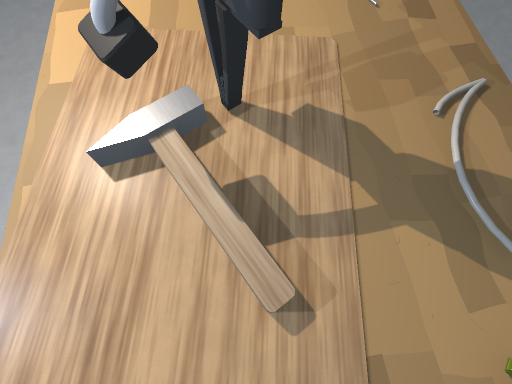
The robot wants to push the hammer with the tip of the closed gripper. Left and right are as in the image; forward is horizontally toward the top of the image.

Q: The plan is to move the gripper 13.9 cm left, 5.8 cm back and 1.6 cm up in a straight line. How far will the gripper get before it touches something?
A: About 2.7 cm
